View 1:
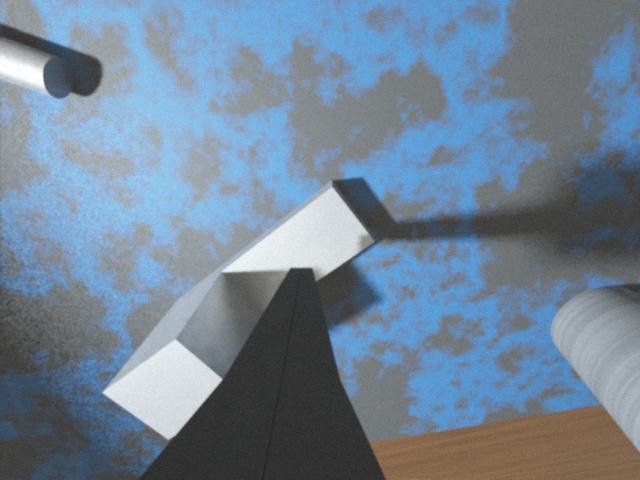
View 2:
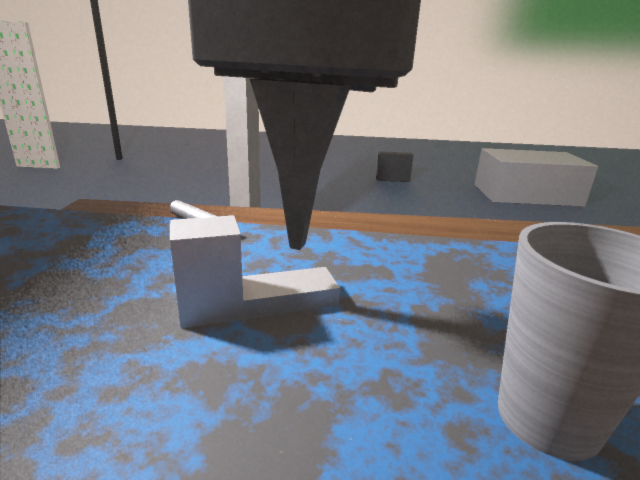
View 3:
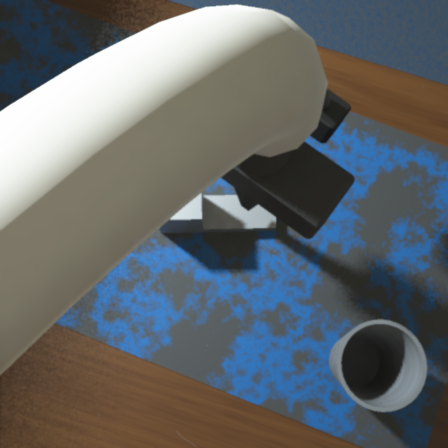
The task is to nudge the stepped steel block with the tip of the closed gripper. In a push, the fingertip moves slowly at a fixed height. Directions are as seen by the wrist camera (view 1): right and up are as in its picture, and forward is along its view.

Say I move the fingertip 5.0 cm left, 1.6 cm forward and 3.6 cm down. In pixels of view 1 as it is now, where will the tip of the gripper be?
(198, 348)

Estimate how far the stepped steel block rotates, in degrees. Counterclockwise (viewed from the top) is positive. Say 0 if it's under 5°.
0

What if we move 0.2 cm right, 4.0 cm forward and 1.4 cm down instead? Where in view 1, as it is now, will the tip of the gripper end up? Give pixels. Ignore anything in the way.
(310, 292)

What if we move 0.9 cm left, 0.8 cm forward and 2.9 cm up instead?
(283, 209)

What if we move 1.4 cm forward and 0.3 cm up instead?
(304, 266)
